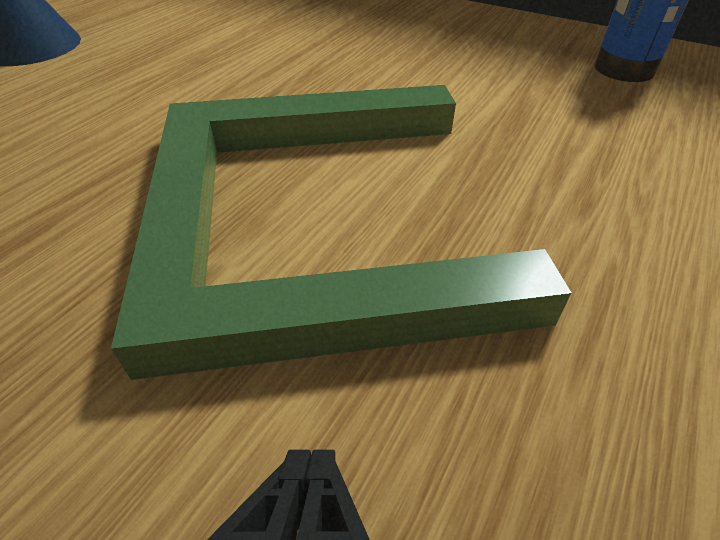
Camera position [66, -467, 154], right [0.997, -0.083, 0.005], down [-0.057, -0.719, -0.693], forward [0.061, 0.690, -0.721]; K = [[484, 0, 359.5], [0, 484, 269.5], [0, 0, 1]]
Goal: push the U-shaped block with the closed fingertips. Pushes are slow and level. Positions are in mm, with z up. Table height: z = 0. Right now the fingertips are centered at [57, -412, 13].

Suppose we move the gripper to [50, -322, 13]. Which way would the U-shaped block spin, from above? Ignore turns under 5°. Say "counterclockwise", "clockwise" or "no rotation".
no rotation
